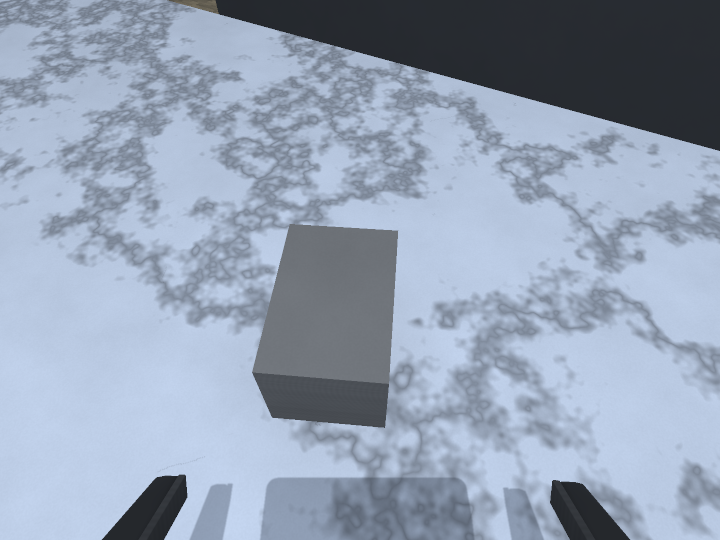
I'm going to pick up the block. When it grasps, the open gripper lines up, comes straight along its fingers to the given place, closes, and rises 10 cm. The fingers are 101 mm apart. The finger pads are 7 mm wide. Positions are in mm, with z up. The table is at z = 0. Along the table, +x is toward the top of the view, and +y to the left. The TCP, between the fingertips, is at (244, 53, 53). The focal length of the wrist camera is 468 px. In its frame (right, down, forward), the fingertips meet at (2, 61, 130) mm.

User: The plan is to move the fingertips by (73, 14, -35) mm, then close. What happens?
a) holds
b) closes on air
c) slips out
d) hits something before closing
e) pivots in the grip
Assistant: a

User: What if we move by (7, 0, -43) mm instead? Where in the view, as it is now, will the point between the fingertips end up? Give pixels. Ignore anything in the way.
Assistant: (367, 495)

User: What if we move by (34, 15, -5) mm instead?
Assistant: (321, 381)

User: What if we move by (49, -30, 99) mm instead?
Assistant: (537, 44)
